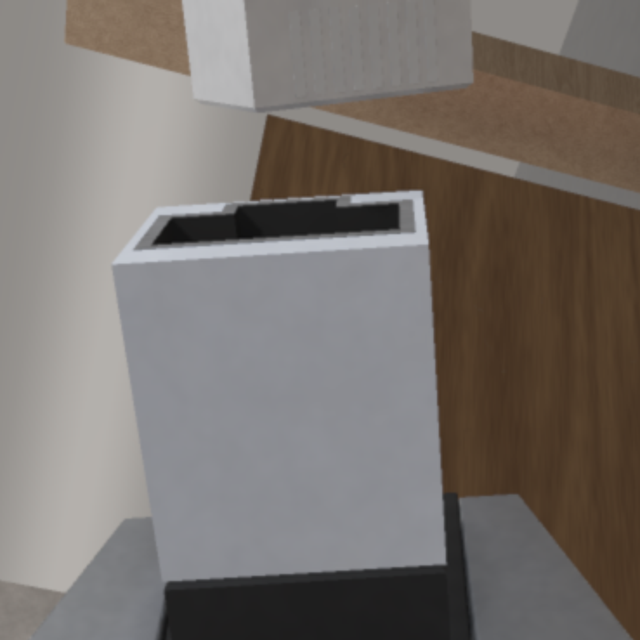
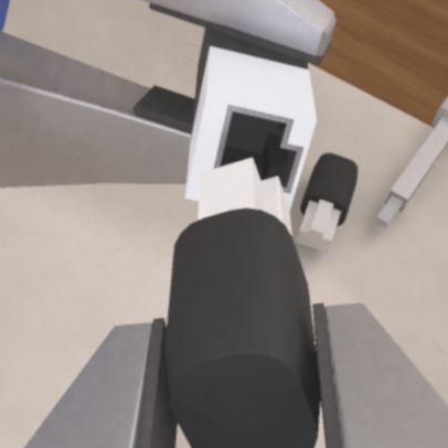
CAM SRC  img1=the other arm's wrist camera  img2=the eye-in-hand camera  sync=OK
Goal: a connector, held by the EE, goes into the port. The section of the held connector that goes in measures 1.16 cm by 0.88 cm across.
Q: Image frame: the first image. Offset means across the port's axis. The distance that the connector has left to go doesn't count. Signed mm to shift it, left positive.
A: 3.2 mm
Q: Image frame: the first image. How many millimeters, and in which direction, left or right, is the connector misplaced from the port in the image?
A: 3.2 mm, right
